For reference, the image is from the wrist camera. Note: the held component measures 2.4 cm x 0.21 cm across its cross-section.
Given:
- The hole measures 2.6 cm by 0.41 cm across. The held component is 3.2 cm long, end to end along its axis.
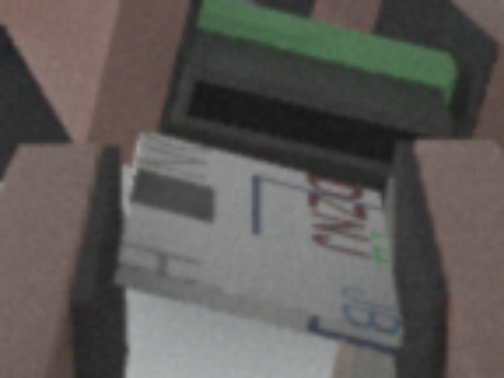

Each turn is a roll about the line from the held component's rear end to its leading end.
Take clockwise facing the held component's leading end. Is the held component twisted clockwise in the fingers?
No
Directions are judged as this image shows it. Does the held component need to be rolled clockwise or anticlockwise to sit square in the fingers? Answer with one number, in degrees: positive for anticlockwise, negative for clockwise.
16.4
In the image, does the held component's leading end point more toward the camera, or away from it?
Away
